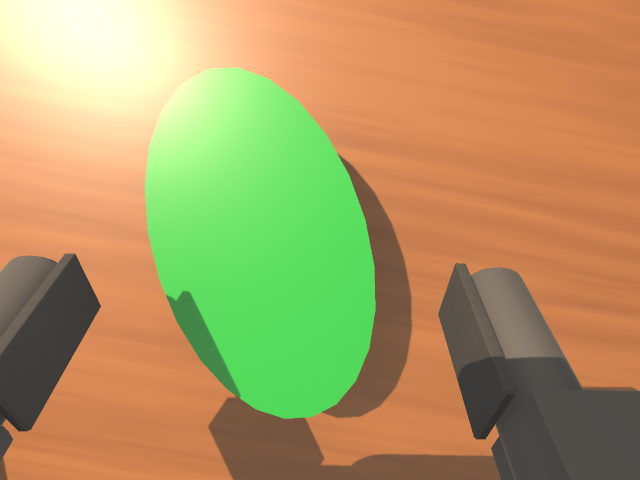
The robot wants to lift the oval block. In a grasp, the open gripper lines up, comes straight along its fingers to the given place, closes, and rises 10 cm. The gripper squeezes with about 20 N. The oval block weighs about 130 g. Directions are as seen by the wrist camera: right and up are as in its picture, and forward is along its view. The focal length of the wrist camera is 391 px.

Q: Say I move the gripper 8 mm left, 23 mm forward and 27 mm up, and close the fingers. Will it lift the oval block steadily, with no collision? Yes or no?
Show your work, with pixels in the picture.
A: Open fingertips: (109, 176) and (392, 184)
Their height above the table: 26 mm
Way in: clear.
The fingers overlap it by 10 mm from their tips.
Width at the pads: 61 mm
Once gripped, the pads press on it about 10° from head-on.
Weight: about 130 g
Center of mass: (268, 244)
The pads can hold that.
Answer: Yes
